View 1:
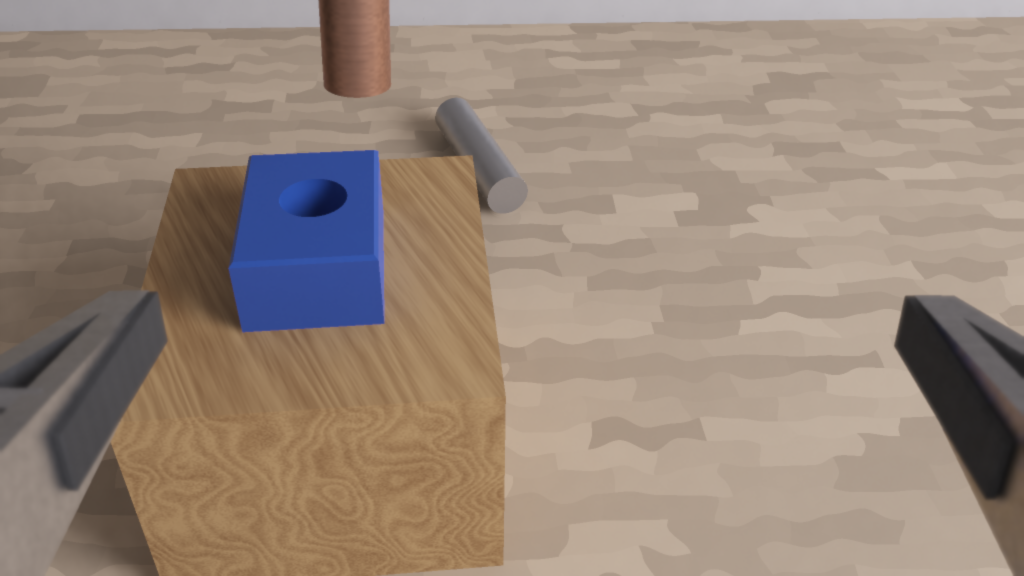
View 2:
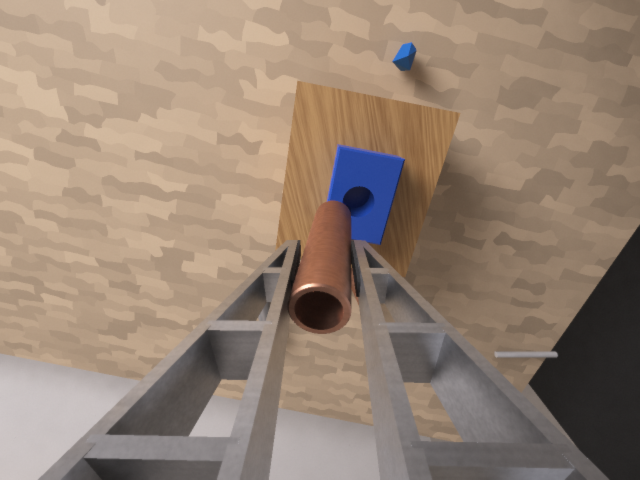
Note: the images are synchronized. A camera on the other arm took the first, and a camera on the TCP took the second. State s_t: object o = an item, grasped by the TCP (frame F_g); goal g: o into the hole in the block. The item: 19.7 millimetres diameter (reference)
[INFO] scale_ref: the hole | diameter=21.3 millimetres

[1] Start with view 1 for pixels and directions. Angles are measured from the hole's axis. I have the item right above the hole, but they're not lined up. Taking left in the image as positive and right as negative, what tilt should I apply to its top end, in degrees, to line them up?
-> 3°
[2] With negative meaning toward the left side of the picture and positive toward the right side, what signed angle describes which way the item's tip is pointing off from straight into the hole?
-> -3°
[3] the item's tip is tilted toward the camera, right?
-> yes
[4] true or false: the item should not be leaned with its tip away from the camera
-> false
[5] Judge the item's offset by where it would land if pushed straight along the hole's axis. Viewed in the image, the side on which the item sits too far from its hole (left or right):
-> Right
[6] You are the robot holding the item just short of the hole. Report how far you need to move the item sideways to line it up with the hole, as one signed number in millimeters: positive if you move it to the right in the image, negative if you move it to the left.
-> -17.1 mm
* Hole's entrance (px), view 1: (313, 197)
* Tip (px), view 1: (357, 84)
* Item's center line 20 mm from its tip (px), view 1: (354, 17)
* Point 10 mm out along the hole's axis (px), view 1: (309, 170)
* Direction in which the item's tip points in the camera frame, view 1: [-0.05, 0.82, 0.57]
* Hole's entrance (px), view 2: (358, 202)
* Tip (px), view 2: (333, 217)
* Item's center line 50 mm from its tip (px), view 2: (325, 266)
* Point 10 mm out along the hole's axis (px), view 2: (359, 206)
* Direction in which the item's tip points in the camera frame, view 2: [0.10, -0.45, 0.89]
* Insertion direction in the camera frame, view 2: [0.04, -0.37, 0.93]
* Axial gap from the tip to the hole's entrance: 37.5 mm
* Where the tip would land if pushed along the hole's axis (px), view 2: (332, 201)
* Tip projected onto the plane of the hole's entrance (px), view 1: (367, 190)
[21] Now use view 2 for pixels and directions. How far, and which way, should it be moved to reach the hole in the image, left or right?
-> 17.1 mm right
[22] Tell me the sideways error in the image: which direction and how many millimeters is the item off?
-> Left, 17.1 mm
